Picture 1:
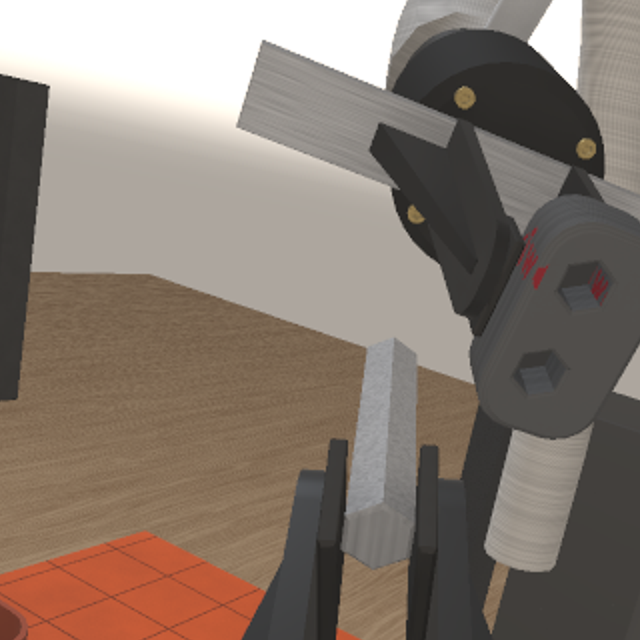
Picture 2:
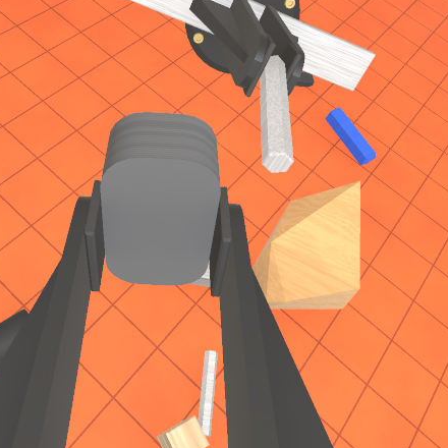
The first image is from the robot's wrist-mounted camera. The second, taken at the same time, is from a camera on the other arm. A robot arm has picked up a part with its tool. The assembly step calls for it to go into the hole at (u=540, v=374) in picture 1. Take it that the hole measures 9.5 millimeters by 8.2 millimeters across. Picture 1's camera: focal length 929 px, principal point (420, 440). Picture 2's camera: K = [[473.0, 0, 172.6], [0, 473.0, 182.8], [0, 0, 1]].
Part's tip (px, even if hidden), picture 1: (390, 362)
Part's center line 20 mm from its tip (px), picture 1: (386, 418)
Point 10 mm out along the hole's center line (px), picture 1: (550, 402)
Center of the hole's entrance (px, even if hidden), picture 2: (170, 202)
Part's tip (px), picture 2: (277, 164)
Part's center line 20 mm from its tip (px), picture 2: (275, 118)
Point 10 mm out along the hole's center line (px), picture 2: (171, 175)
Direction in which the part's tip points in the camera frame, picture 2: [-0.11, 0.73, -0.68]
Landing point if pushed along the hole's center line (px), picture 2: (286, 206)
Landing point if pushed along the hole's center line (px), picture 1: (386, 317)
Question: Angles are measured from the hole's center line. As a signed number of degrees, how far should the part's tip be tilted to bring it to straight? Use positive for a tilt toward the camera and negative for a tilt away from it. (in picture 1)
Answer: +5.8°
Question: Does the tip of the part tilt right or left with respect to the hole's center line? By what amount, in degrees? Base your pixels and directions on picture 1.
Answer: 2.3° right
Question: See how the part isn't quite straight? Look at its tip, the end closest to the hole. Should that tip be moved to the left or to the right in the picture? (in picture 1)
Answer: Left
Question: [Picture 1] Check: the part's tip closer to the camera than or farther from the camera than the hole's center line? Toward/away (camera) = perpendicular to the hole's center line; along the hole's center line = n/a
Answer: Closer
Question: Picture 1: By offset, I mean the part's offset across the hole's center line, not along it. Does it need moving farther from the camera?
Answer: Yes.
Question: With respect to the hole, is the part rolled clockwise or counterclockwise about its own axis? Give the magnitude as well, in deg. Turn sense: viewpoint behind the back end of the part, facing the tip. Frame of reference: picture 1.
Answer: 13.7° counterclockwise
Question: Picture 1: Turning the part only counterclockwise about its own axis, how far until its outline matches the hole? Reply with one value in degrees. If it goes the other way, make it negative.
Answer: -13.7
